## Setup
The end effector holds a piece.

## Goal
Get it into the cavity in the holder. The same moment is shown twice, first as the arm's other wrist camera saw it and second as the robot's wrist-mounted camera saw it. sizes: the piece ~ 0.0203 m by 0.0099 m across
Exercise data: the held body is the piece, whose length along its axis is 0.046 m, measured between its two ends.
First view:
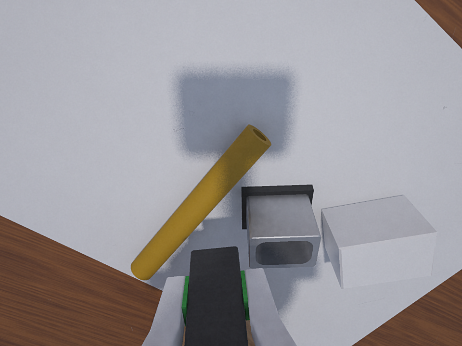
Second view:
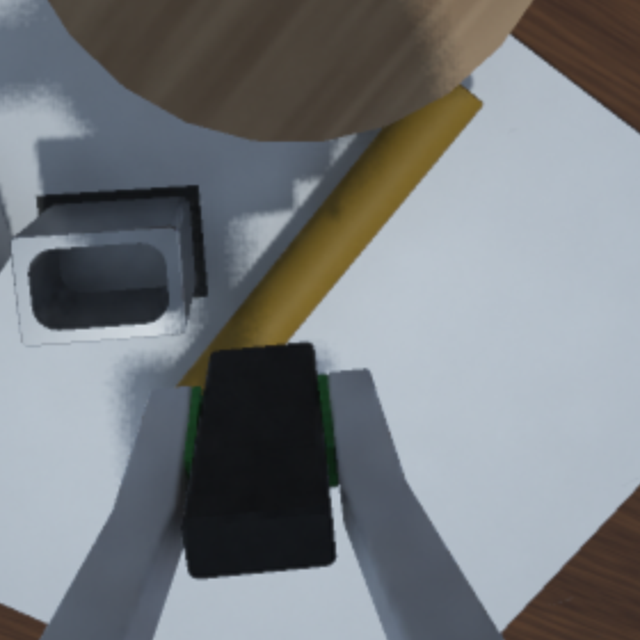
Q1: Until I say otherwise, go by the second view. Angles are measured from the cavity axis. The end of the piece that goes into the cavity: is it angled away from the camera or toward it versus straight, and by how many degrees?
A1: Toward the camera, 6°
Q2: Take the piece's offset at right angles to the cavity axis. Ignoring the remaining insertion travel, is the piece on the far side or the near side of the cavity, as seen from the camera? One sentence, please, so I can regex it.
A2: It is on the far side.
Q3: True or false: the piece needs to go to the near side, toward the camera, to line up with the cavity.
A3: True
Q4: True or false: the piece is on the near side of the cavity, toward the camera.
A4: False
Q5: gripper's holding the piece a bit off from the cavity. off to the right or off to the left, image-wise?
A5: to the right
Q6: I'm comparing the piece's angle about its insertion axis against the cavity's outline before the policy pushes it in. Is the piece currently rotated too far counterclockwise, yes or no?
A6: Yes.
